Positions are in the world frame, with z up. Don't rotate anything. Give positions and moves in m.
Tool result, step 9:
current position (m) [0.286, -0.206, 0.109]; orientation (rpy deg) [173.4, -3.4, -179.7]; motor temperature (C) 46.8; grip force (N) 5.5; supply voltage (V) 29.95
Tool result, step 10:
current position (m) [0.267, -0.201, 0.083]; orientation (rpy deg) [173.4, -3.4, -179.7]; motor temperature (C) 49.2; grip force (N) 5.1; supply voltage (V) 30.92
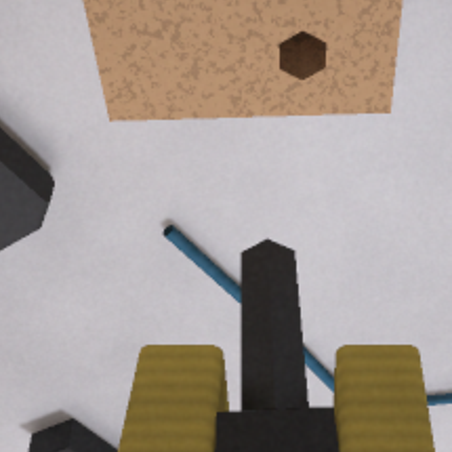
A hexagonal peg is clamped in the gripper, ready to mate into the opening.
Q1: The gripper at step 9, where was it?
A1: [0.286, -0.206, 0.109]
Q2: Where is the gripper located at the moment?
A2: [0.267, -0.201, 0.083]
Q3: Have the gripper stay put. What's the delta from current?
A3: [0.000, 0.000, 0.000]
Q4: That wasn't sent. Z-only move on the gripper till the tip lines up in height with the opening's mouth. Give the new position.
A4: [0.267, -0.201, 0.044]
